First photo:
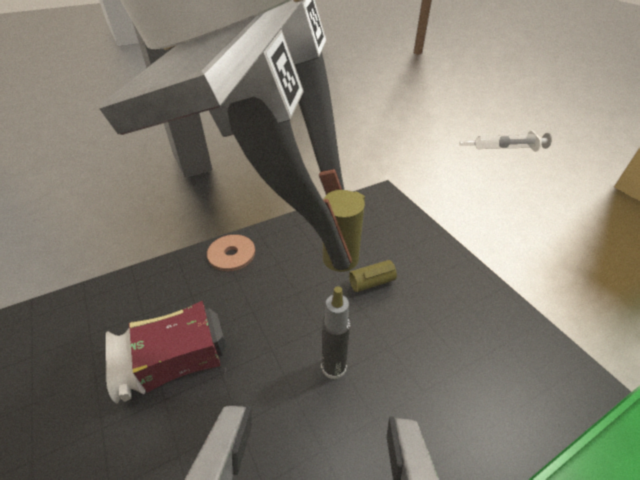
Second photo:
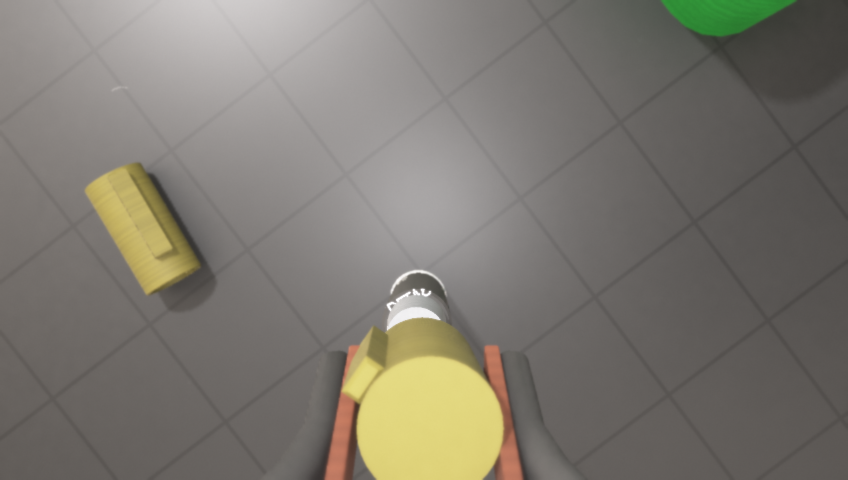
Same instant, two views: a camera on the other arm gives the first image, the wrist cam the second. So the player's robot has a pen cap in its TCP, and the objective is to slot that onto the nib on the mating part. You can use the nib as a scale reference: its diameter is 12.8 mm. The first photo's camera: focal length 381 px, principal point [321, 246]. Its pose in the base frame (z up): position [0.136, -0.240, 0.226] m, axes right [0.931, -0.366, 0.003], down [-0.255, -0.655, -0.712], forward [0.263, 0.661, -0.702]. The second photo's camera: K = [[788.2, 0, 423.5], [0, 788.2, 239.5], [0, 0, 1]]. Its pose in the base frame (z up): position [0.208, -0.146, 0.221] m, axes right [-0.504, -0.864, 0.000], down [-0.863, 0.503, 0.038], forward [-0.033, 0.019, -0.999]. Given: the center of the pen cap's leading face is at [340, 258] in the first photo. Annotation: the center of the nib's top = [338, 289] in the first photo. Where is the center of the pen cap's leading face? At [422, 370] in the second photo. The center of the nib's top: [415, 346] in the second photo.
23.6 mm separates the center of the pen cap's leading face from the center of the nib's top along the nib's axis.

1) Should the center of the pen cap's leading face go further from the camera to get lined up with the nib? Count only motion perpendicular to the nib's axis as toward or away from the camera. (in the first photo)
Yes

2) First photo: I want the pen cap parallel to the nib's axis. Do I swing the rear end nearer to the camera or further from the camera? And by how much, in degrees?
Further, 2°

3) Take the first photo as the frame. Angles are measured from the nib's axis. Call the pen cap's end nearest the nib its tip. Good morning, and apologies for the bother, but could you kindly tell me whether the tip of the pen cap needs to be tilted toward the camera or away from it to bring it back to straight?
Toward

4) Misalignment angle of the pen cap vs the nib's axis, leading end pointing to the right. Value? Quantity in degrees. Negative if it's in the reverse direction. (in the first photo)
0

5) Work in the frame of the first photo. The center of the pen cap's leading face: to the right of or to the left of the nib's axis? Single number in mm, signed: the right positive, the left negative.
+0.4

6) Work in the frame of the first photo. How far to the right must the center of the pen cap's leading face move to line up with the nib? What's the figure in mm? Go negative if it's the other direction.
-0.4
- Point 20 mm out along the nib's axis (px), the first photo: [339, 261]
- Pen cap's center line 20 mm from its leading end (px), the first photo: [342, 225]
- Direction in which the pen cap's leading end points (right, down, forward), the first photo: [0.00, 0.69, 0.72]
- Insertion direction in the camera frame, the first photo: [0.00, 0.71, 0.70]
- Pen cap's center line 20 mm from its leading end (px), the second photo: [426, 402]
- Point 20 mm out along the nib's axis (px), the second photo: [414, 368]
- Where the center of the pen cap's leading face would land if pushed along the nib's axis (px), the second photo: [422, 343]
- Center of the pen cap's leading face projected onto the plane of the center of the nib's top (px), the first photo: [338, 291]
